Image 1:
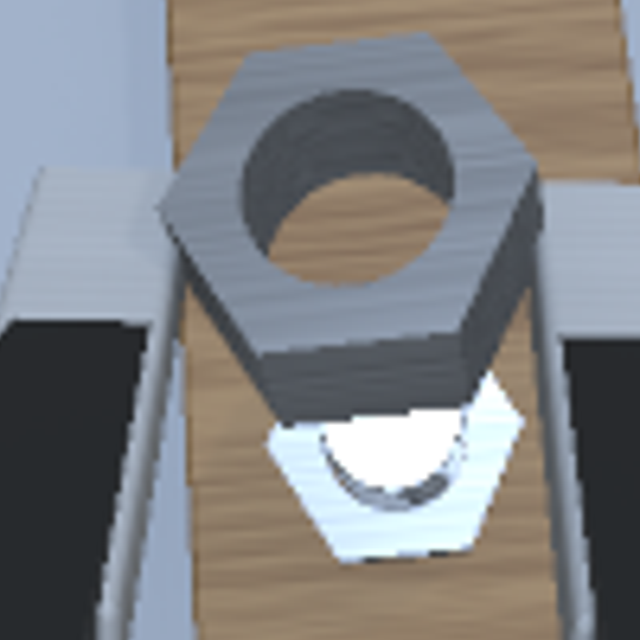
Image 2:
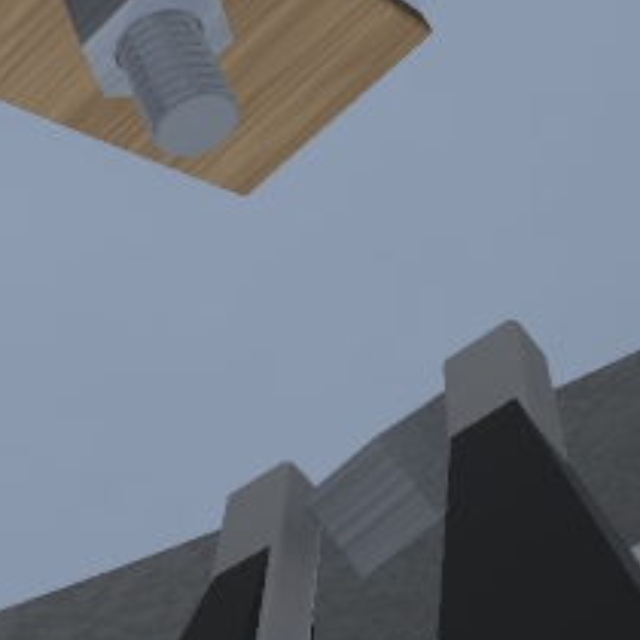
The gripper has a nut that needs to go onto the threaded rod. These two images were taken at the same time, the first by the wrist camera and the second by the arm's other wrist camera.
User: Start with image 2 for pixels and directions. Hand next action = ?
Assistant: Swing the nut's back end 11 degrees left and 15 degrees to the near side, pivoting on its leading end. Move the nut 1.9 mm left and 3.6 mm to the near side. Then slide it straight on.
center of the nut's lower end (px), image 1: (367, 266)
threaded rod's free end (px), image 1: (390, 415)
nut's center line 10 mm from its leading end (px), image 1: (347, 186)
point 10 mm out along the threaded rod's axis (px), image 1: (387, 402)
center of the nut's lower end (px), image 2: (374, 450)
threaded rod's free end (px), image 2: (198, 128)
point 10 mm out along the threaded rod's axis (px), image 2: (226, 187)
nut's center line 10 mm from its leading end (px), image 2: (430, 521)
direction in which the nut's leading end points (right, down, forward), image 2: [-0.62, -0.73, 0.30]
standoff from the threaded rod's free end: 47.2 mm
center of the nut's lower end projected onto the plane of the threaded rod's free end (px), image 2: (219, 137)
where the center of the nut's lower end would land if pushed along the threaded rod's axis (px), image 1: (385, 361)
